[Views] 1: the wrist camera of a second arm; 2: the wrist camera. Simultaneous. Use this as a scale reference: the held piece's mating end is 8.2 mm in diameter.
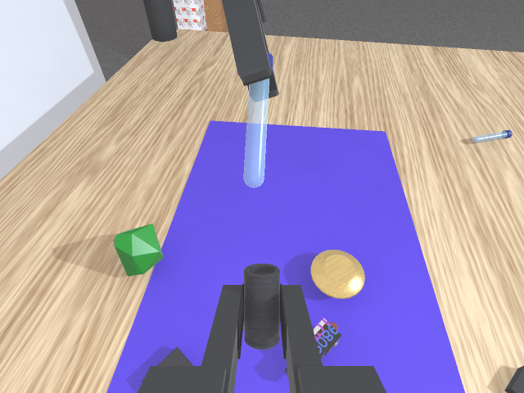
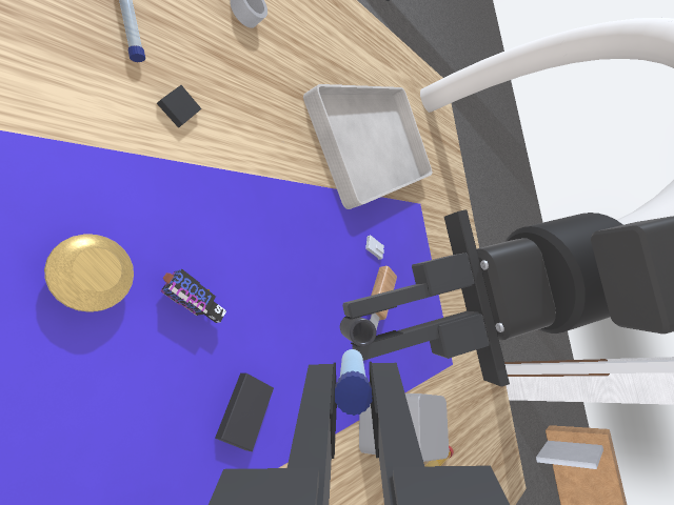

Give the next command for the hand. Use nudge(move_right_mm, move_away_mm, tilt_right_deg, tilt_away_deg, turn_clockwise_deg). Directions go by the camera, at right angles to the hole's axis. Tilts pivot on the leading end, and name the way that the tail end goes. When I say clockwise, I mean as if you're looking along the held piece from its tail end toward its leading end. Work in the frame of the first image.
nudge(3.2, -12.8, -3, -11, 0)

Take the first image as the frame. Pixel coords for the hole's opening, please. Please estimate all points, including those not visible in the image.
x=262, y=269

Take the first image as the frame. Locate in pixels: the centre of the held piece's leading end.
x=253, y=187

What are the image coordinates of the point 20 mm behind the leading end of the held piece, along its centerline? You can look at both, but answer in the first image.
x=256, y=138

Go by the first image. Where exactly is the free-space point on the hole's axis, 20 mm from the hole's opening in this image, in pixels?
x=262, y=215

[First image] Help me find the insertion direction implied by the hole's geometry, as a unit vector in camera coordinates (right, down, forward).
[0.00, 0.99, 0.11]

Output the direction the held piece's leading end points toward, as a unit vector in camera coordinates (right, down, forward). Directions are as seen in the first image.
[-0.05, 0.99, -0.09]

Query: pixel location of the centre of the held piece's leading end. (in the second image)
x=352, y=358

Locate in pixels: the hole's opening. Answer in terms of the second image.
x=363, y=332

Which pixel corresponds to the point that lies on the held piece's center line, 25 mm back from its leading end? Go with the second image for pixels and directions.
x=352, y=371

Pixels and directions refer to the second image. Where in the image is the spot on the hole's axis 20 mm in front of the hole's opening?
x=374, y=338

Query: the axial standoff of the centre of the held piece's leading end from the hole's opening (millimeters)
29 mm

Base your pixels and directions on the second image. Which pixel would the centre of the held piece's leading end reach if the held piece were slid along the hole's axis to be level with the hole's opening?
x=339, y=346

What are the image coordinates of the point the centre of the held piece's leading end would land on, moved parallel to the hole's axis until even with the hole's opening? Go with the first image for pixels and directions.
x=253, y=258

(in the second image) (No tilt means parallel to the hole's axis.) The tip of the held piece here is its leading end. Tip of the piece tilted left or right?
Right

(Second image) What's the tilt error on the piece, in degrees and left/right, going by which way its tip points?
12° right
